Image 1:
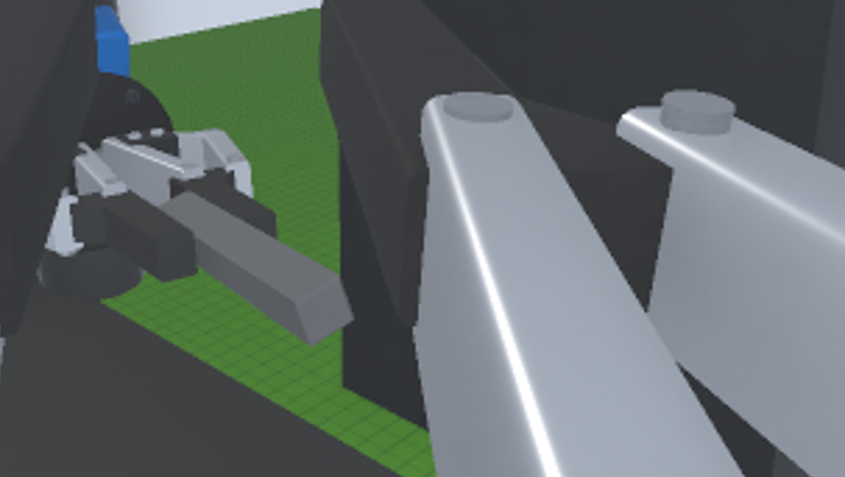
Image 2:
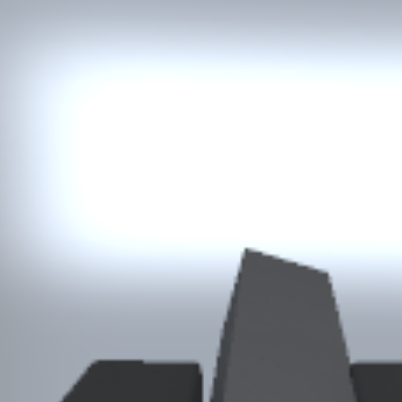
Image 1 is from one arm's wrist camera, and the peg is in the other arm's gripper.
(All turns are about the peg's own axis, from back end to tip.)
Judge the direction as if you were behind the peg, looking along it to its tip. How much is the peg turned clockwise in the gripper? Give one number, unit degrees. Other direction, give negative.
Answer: +16
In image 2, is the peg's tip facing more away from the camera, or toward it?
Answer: away
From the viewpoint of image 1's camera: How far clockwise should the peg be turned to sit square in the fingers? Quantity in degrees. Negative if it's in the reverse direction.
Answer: +16
